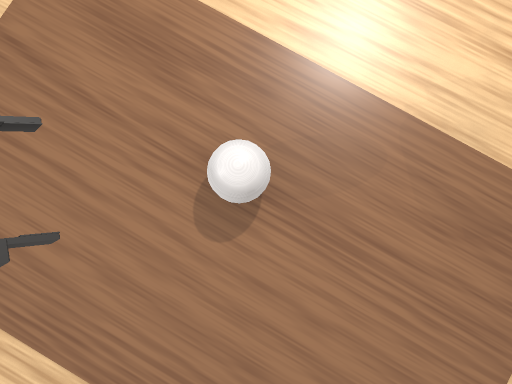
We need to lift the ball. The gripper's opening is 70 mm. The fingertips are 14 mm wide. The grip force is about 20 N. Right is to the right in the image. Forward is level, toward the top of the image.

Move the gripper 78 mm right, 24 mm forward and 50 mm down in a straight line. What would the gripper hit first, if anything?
Nothing
